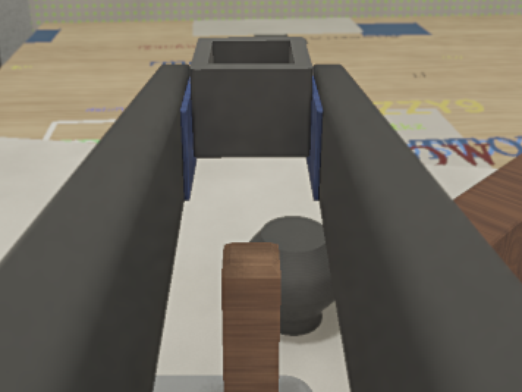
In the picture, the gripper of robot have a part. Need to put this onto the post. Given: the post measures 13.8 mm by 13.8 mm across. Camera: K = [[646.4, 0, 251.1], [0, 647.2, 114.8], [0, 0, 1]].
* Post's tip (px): (251, 253)
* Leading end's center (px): (251, 135)
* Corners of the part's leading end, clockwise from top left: (201, 115), (302, 114), (310, 158), (192, 159)
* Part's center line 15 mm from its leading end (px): (251, 62)
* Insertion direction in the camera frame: [0.00, 0.93, 0.37]
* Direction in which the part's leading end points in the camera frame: [0.01, 0.93, 0.37]
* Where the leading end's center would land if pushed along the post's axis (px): (251, 289)
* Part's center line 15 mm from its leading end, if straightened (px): (251, 62)
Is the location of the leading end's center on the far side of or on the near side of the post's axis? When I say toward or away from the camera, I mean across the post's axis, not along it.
Near side
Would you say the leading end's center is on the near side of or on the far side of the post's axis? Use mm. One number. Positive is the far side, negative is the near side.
-13.8
